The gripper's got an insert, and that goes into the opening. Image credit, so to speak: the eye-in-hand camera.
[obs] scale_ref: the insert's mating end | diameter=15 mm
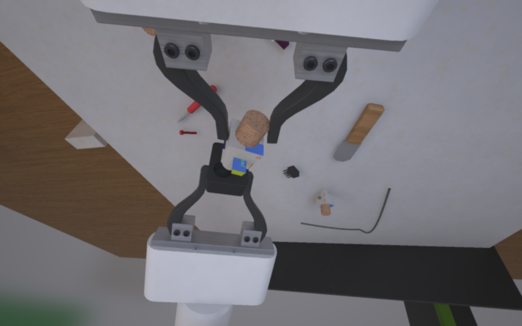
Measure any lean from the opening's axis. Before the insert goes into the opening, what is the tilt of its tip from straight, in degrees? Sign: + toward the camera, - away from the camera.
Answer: +2°
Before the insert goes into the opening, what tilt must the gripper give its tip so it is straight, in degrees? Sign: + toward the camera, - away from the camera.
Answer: -2°
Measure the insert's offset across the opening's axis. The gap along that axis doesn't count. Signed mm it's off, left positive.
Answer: -3.8 mm
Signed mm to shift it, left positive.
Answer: 3.8 mm
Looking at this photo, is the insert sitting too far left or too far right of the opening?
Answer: It's sitting too far right.
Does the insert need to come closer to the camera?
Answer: Yes.
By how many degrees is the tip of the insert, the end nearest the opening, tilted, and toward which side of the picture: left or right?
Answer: 12° to the left
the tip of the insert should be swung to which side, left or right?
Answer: right
